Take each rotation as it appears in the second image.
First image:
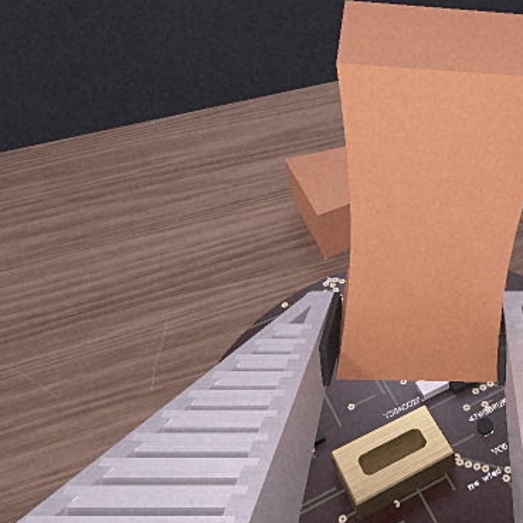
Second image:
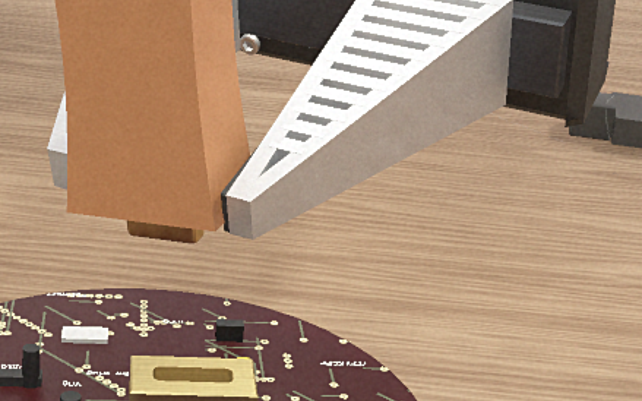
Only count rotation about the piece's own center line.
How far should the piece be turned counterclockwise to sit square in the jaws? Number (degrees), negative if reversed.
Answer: -3.5
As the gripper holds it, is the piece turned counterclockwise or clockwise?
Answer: Counterclockwise
